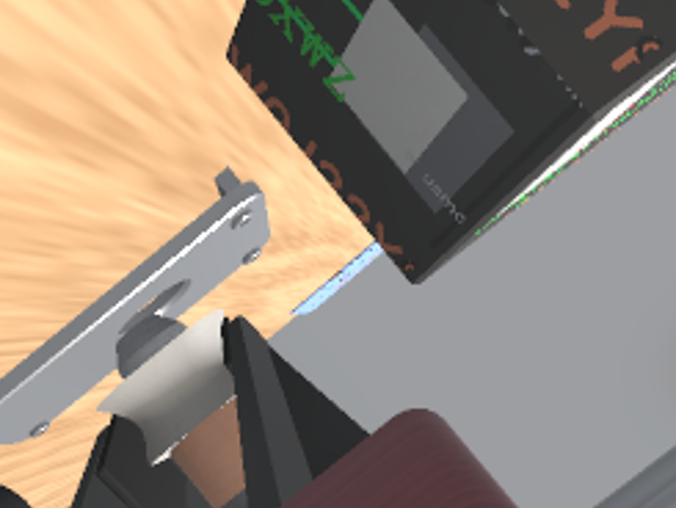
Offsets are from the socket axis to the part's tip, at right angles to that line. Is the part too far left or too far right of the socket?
left
